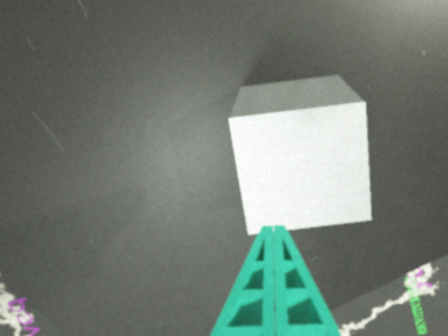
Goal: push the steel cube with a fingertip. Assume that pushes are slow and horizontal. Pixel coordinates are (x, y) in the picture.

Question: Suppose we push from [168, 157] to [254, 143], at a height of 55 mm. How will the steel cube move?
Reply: It slides, and turns clockwise by about 10° (seen from above).

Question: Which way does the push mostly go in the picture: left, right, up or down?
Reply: right
